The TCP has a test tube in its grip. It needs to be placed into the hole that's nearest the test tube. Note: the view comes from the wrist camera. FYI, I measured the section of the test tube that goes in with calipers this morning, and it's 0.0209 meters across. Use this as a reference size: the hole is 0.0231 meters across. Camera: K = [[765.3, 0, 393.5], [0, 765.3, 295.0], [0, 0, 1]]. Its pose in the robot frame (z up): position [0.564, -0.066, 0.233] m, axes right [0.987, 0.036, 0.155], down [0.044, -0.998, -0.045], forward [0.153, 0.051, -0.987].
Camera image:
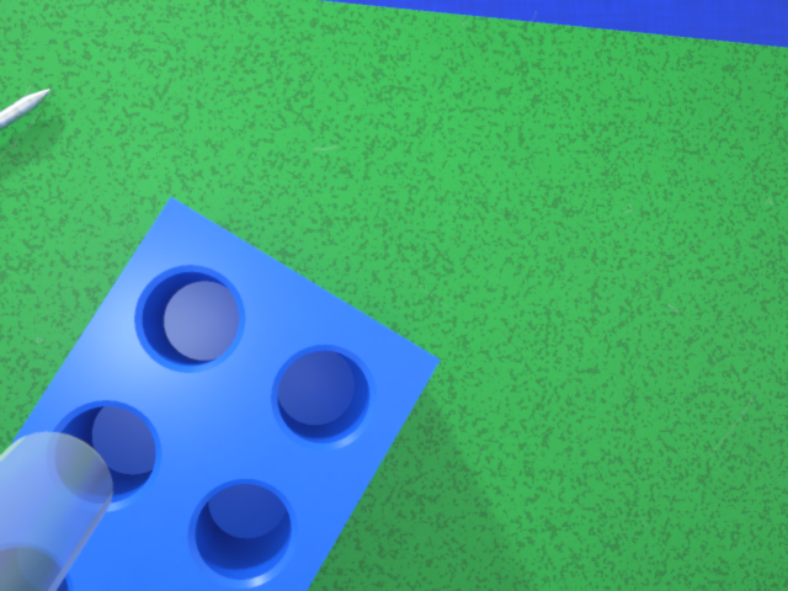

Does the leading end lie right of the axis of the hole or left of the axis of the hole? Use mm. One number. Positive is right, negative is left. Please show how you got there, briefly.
Leading end at (57, 480), hole at (104, 455)
Gap along the axis ≈ 40.9 mm
Pushed straight in, it lands at (105, 447)
Its miss has a component of 1.2 px right
Scale that way ≈ 4.43 px/mm
Offset = 1.2 / 4.43 = 0.3 mm
=> +0.3

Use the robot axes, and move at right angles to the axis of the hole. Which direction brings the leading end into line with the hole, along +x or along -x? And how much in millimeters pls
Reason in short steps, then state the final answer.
Move right ≈ -0.3 mm, along [1.00, 0.04, 0.00]
Move down in the image ≈ 2.0 mm, along [0.04, -1.00, 0.00]
x: -0.3 × 1.0 + 2.0 × 0.04 = -0.2 mm
=> -x, 0.2 mm

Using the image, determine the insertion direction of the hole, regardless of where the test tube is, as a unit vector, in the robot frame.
[0.00, 0.00, -1.00]

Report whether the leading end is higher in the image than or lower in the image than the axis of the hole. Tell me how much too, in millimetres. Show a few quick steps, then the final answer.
Leading end at (57, 480), hole at (104, 455)
Gap along the axis ≈ 40.9 mm
Pushed straight in, it lands at (105, 447)
Its miss has a component of 8.5 px up in the image
Scale that way ≈ 4.26 px/mm
Offset = 8.5 / 4.26 = 2.0 mm
=> Higher, 2.0 mm

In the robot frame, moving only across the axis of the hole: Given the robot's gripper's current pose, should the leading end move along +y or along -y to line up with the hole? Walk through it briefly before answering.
Move right ≈ -0.3 mm, along [1.00, 0.04, 0.00]
Move down in the image ≈ 2.0 mm, along [0.04, -1.00, 0.00]
y: -0.3 × 0.04 + 2.0 × -1.0 = -2.0 mm
=> -y

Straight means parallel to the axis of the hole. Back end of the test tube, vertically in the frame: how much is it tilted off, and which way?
19°, down

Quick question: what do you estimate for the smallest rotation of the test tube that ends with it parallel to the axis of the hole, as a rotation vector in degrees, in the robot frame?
[-19, 7, 0]

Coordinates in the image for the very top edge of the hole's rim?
(105, 406)

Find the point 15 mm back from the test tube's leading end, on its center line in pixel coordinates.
(19, 527)

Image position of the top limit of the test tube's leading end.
(51, 434)

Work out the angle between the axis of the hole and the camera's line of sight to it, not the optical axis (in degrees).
14 degrees
